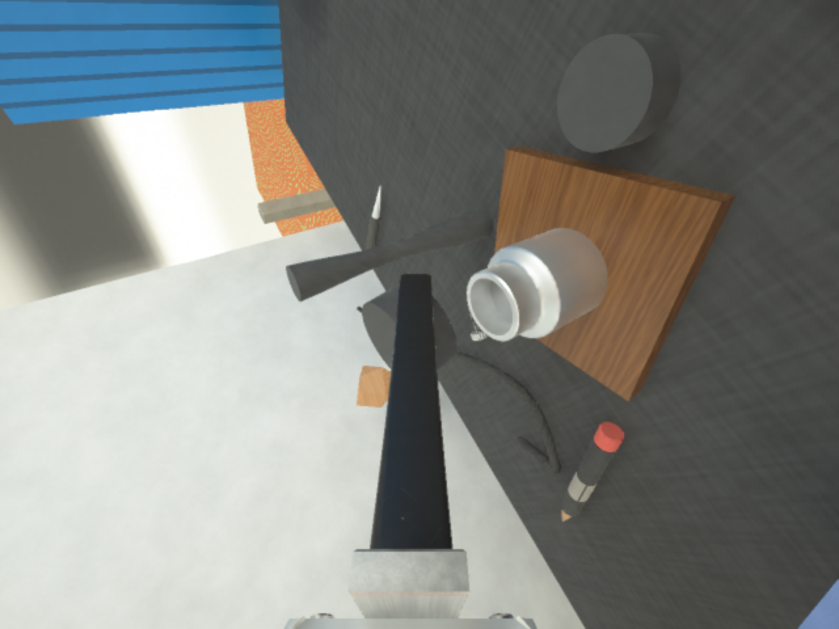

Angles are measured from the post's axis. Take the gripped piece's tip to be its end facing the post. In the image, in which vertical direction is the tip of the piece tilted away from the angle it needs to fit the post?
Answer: Up
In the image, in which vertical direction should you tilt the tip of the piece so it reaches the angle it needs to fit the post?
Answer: Down
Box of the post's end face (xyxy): [467, 273, 516, 340]
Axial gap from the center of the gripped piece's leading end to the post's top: 0.034 m
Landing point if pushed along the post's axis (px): [484, 295]
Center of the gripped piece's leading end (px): [425, 321]
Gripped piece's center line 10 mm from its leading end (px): [407, 333]
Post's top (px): [490, 307]
